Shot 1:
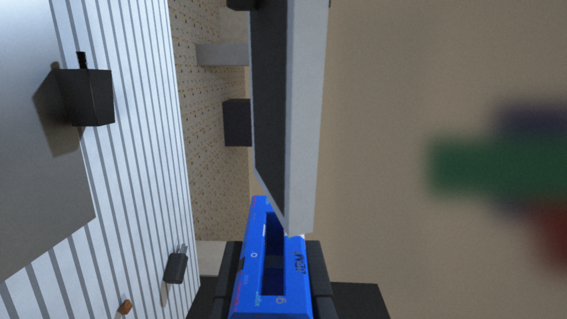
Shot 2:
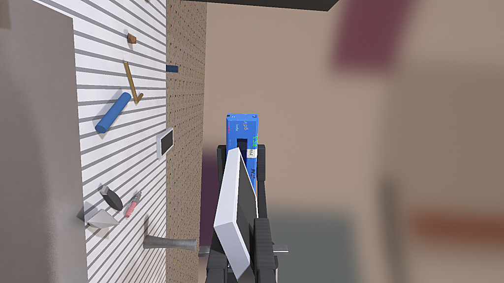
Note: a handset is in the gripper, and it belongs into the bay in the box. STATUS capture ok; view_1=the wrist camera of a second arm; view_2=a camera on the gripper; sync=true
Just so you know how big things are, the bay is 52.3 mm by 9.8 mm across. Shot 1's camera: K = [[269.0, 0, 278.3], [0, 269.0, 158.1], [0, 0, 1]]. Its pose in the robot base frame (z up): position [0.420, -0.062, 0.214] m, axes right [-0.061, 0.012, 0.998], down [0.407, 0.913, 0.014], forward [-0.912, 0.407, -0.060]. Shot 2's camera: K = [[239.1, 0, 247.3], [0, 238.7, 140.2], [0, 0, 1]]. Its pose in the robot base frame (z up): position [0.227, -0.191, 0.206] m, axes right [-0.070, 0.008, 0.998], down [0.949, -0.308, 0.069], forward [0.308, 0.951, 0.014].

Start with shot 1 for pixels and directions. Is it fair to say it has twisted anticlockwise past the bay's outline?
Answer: Yes
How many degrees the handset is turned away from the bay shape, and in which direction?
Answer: 19° counterclockwise
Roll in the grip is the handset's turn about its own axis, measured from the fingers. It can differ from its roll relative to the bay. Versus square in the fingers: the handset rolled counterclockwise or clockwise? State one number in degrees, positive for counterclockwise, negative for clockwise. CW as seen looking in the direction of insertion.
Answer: 19
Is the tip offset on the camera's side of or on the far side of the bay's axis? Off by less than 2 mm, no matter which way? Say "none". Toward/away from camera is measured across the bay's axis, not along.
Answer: none
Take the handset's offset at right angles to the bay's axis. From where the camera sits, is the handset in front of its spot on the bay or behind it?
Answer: behind
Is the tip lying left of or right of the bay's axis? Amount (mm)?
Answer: Right, 1.9 mm
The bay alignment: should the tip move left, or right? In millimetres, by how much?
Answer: Left, 1.9 mm
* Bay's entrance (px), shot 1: (273, 245)
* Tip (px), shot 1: (277, 197)
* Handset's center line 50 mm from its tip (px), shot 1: (278, 76)
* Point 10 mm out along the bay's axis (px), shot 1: (273, 228)
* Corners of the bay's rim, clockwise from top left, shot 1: (266, 212), (283, 212), (284, 294), (258, 294)
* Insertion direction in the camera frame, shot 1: [0.00, 0.91, 0.41]
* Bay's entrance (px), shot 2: (241, 164)
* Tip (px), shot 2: (243, 174)
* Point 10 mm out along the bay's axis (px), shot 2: (241, 168)
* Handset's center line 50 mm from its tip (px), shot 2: (242, 207)
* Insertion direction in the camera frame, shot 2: [-0.01, -0.31, 0.95]
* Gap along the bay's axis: 25.8 mm
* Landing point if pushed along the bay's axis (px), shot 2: (243, 163)
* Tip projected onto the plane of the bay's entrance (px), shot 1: (277, 244)
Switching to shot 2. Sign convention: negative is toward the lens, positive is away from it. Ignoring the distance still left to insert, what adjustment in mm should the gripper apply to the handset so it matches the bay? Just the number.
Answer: 1.3
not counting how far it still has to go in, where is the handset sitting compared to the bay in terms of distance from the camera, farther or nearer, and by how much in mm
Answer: nearer, 1.3 mm
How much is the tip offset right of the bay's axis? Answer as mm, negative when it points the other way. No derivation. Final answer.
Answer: 1.9
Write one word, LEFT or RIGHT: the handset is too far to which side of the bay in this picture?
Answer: RIGHT
